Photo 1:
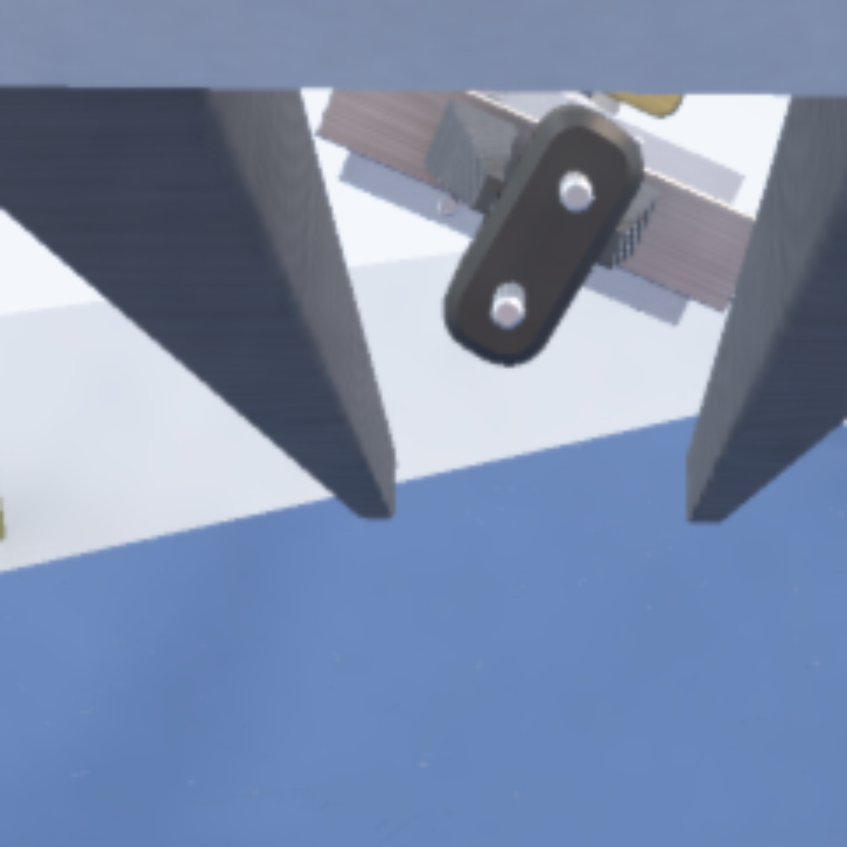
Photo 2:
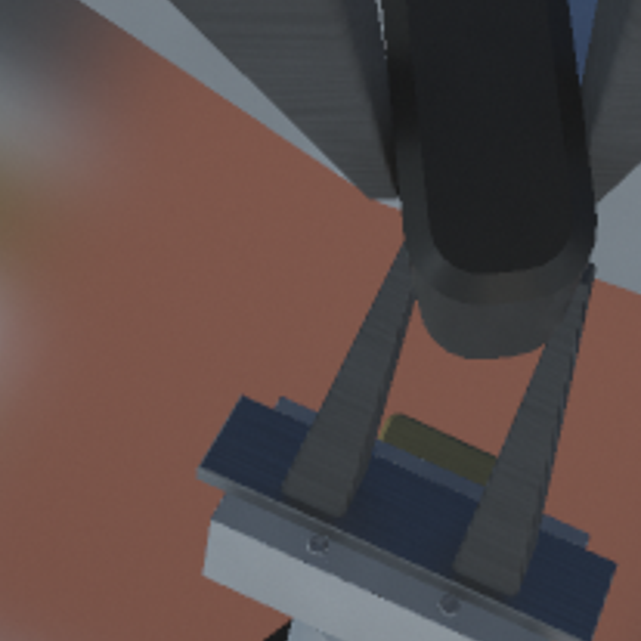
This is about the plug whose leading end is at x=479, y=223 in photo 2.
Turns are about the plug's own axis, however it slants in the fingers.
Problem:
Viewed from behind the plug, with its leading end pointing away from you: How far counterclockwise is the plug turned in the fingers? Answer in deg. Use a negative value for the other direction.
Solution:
7
